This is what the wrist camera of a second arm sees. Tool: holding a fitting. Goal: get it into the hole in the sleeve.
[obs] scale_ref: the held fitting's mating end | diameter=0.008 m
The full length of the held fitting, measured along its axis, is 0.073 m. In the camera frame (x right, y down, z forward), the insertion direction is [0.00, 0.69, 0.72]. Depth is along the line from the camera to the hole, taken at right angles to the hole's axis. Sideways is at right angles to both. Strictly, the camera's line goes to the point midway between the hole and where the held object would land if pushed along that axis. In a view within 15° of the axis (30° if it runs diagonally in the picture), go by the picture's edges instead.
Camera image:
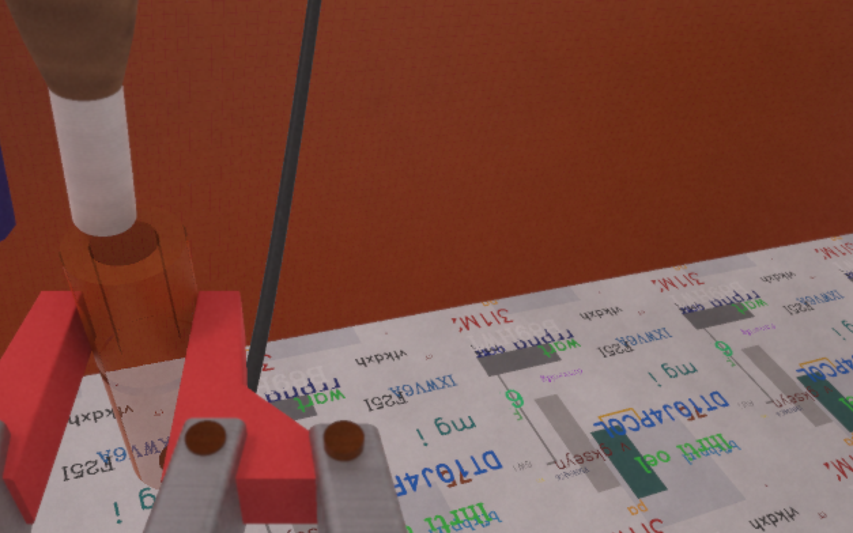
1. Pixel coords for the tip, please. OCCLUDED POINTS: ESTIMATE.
(105, 218)

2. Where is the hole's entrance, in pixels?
(123, 242)

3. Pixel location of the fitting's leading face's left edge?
(74, 222)

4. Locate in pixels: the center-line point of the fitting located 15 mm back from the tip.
(90, 113)

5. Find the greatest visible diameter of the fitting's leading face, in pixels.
61

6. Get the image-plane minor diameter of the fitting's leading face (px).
35

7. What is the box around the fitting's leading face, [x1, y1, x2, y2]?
[74, 200, 135, 236]

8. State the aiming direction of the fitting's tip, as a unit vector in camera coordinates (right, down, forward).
[-0.10, 0.70, 0.70]

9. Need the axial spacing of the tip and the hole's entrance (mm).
1.1

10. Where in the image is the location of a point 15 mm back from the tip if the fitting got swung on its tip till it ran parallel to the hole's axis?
(76, 114)

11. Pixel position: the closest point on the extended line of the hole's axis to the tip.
(121, 235)

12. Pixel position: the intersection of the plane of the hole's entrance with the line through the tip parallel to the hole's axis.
(107, 225)

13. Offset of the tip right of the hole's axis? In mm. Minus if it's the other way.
-1.4

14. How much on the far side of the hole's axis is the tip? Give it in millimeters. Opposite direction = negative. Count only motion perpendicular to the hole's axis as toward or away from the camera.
+4.3

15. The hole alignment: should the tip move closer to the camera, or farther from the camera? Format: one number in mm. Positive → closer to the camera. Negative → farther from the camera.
+4.3
